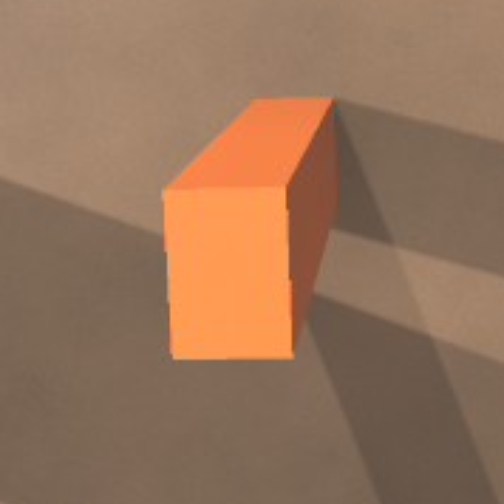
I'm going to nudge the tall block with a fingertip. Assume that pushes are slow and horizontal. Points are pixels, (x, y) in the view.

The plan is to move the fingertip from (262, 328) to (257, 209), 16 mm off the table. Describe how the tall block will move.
It slides, and turns clockwise by about 10° (seen from above).
